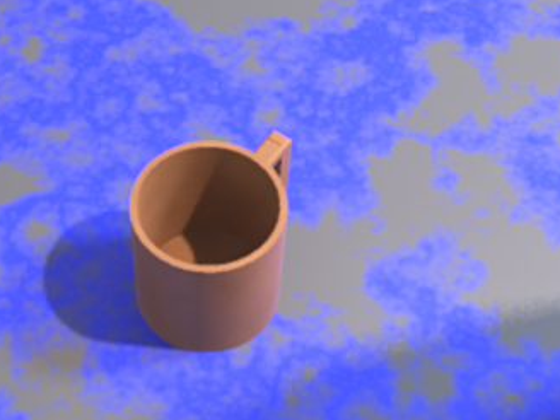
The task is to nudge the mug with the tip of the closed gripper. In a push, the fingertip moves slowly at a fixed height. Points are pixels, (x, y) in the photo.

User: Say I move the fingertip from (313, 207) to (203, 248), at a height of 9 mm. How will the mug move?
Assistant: It slides, and turns counterclockwise by about 25° (seen from above).
